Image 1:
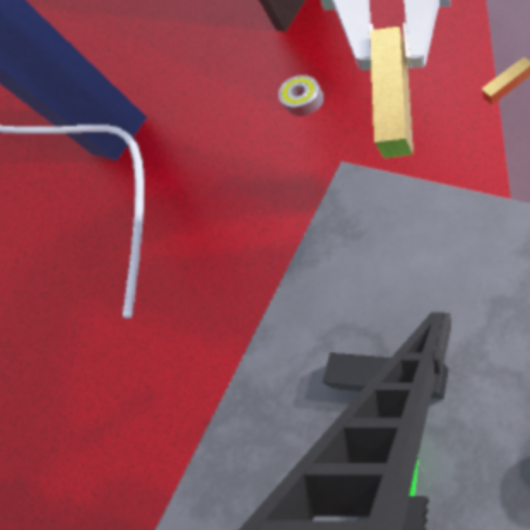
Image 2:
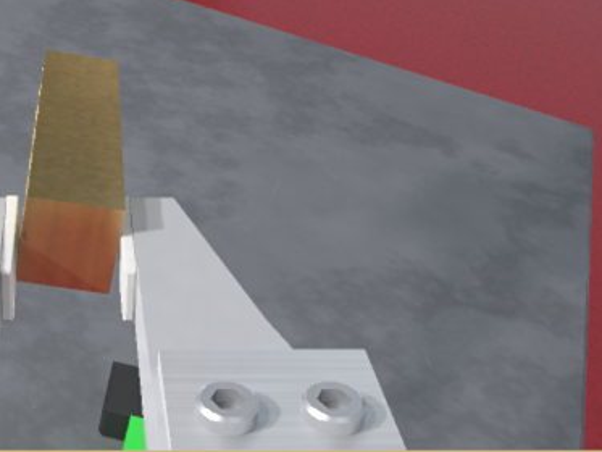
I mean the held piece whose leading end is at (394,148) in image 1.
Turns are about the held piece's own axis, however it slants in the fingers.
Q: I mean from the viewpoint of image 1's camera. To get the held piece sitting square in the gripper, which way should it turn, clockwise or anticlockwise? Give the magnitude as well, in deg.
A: 9° clockwise
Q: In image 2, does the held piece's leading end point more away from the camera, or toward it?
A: away
